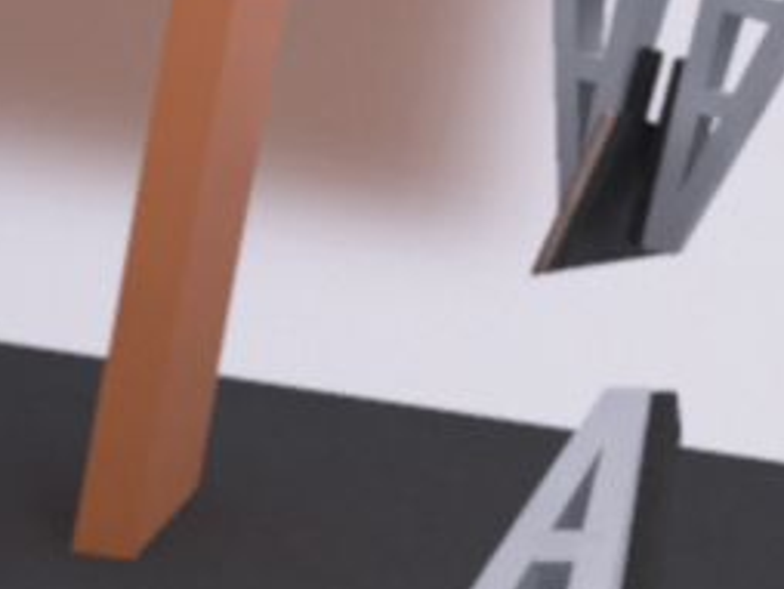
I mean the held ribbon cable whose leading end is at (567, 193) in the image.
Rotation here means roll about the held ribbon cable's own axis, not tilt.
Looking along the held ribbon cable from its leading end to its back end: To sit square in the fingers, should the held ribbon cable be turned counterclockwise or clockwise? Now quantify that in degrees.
8.7 degrees counterclockwise
